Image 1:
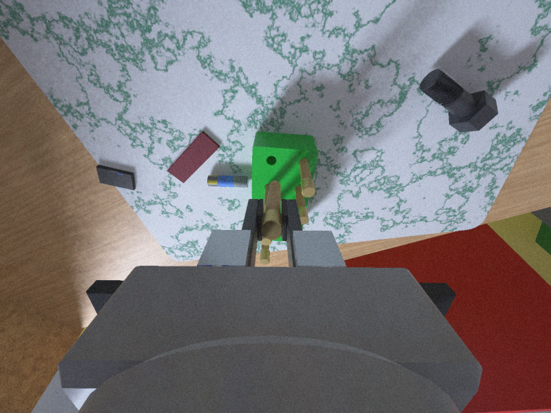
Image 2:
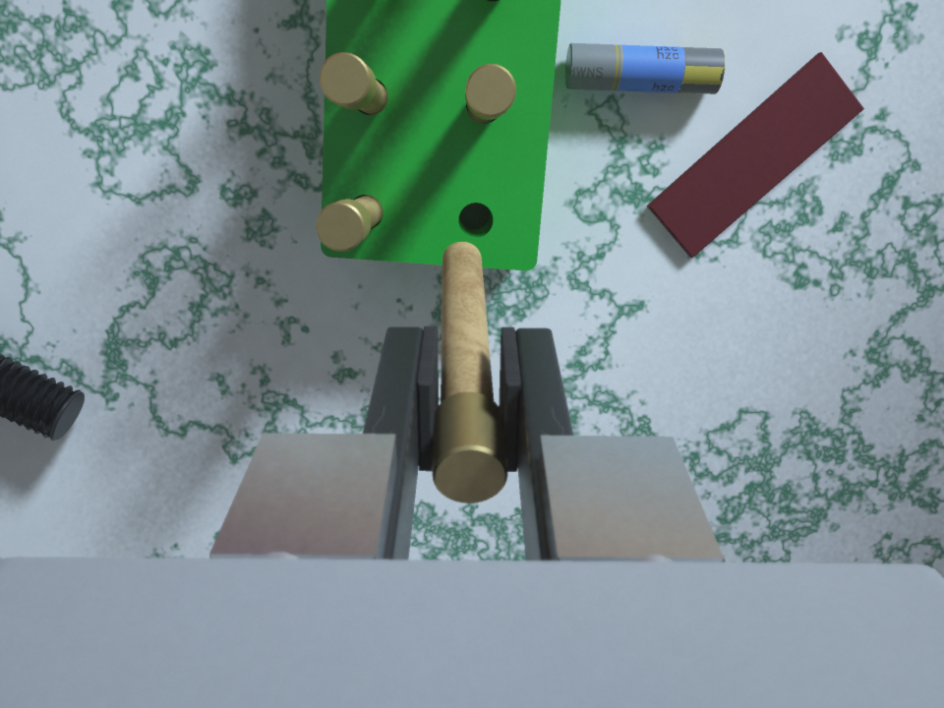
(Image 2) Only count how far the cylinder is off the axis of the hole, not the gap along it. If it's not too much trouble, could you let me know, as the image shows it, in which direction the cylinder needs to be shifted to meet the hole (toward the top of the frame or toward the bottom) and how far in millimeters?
Toward the top of the frame, 4.9 mm
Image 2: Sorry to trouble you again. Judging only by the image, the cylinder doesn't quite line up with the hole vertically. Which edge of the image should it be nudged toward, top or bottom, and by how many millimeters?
Top, 4.9 mm
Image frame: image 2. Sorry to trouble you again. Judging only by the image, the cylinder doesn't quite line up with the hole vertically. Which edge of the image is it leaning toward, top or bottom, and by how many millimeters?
Bottom, 4.9 mm
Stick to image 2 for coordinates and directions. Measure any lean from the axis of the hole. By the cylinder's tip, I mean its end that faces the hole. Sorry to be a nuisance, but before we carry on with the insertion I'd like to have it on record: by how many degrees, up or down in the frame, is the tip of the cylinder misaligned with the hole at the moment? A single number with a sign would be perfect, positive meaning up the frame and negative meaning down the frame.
+17°
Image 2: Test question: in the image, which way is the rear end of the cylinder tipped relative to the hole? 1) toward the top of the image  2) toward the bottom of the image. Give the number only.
2
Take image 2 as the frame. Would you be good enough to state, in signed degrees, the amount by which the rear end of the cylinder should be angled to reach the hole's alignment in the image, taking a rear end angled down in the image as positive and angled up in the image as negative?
-17°
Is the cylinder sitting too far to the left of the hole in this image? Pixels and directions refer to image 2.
Yes
